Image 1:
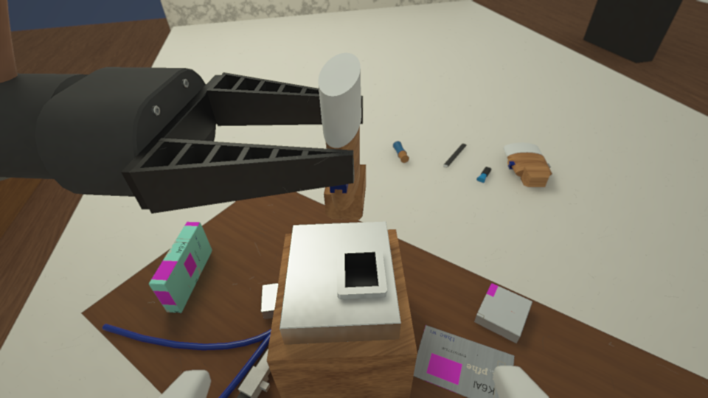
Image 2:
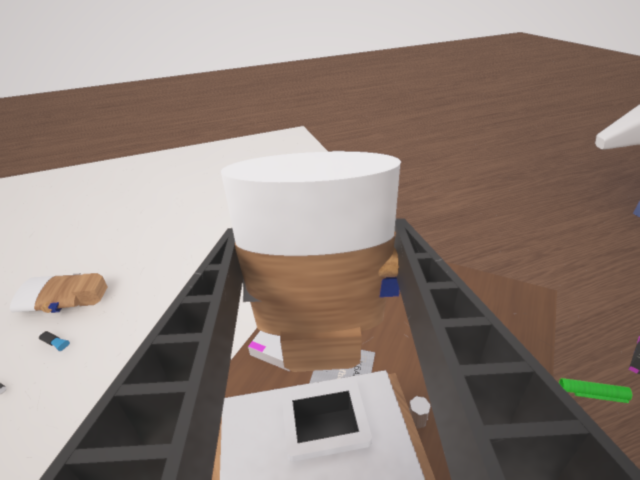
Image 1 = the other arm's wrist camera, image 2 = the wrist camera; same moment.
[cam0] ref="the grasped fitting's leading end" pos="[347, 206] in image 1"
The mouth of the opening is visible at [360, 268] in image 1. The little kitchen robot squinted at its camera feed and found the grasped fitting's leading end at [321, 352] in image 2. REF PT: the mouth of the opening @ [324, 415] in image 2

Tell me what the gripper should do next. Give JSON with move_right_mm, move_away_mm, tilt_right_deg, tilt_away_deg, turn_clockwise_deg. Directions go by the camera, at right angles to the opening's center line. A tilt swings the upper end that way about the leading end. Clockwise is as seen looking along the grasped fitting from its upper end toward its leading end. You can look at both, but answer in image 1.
{"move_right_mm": 7.9, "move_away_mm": -0.4, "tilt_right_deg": 0, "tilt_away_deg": 0, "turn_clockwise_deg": -7}
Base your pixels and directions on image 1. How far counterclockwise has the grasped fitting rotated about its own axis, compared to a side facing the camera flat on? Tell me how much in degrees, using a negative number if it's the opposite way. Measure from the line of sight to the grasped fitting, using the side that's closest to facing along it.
-8
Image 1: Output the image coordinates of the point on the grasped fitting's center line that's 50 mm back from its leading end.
[343, 142]
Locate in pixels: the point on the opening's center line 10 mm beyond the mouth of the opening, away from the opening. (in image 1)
[360, 260]
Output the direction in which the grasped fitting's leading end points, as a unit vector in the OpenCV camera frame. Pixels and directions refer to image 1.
[0.03, 0.76, 0.65]
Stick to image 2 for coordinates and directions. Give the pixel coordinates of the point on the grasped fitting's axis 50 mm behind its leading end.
[316, 267]
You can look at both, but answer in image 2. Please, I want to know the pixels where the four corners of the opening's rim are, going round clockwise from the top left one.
[292, 400], [349, 390], [359, 431], [297, 443]
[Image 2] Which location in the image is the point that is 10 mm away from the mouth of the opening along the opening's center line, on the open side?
[323, 405]
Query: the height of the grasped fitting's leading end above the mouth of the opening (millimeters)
65.8 mm
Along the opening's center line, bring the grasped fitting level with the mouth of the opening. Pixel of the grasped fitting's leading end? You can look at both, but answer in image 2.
[326, 429]
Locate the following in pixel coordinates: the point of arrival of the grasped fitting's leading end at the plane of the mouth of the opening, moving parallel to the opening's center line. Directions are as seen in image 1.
[350, 268]
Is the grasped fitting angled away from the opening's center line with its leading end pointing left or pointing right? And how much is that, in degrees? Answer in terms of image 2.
0°
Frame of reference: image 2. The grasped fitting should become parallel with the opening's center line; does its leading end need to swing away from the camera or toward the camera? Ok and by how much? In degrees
0°
